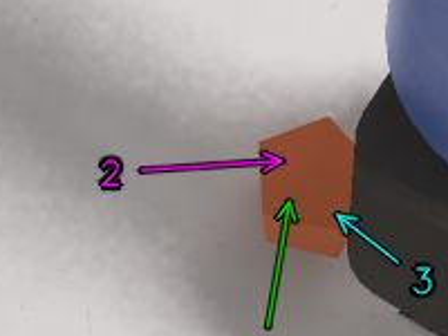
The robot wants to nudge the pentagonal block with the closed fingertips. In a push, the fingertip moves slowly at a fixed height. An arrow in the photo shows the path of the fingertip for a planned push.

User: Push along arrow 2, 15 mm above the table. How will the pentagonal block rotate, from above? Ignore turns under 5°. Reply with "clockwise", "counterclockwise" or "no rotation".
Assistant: clockwise

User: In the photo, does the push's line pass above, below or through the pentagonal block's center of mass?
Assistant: Above it

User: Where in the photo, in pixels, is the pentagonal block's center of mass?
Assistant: (313, 188)

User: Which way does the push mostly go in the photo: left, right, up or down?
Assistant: right

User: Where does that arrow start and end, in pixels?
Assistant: From (141, 170) to (281, 160)
